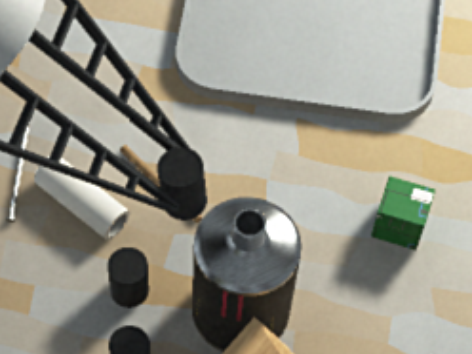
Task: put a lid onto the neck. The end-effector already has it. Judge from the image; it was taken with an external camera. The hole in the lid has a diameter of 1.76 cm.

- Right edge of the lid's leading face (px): (207, 201)
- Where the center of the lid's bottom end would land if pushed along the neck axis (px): (184, 203)
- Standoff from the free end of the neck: 2 mm
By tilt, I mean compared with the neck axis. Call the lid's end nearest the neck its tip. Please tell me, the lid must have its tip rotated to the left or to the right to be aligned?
To the left.
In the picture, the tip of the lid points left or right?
right
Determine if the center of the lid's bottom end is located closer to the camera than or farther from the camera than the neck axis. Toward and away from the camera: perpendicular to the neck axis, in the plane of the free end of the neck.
Farther
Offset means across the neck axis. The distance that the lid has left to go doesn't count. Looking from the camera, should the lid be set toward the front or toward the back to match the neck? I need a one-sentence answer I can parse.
It should be set toward the front.
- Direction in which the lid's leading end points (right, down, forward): [0.09, 0.49, 0.87]
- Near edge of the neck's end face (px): (249, 238)
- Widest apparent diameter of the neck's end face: 34 px
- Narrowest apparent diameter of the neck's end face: 30 px
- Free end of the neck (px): (249, 222)
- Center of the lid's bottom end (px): (184, 201)
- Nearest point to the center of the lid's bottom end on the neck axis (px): (250, 220)
